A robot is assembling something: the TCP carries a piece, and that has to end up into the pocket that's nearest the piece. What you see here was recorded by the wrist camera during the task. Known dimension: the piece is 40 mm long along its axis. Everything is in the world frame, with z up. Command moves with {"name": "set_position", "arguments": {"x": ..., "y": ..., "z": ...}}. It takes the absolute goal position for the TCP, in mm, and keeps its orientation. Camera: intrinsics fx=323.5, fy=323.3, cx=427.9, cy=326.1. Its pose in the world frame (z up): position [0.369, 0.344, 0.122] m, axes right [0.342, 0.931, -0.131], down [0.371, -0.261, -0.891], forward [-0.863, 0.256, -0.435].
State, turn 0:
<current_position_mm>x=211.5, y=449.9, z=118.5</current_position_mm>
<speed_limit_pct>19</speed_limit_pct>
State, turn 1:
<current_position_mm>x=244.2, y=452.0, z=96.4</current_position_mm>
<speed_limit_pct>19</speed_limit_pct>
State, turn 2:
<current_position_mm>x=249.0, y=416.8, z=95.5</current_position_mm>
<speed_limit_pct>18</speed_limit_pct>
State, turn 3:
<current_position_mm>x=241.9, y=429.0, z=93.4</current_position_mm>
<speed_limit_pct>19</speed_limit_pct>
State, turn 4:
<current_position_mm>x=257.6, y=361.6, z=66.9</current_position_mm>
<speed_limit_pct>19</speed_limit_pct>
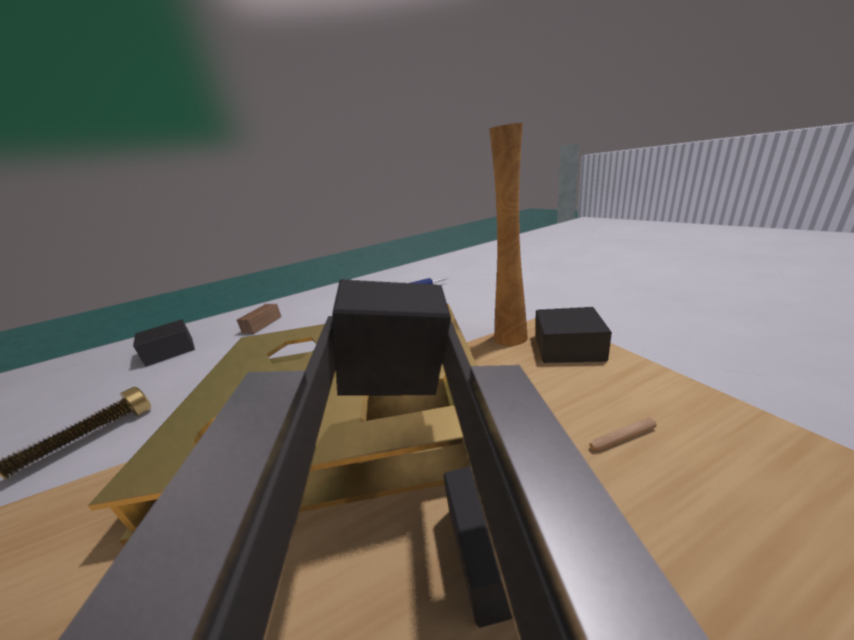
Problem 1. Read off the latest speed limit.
19%
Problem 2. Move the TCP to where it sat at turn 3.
{"name": "set_position", "arguments": {"x": 241.9, "y": 429.0, "z": 93.4}}
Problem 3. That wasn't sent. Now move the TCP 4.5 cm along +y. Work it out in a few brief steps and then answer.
Now at x=257.6, y=361.6, z=66.9
Move by x=0.0, y=45.0, z=0.0
x: 257.6 + 0.0 = 257.6
y: 361.6 + 45.0 = 406.6
z: 66.9 + 0.0 = 66.9
Final answer: {"name": "set_position", "arguments": {"x": 257.6, "y": 406.6, "z": 66.9}}
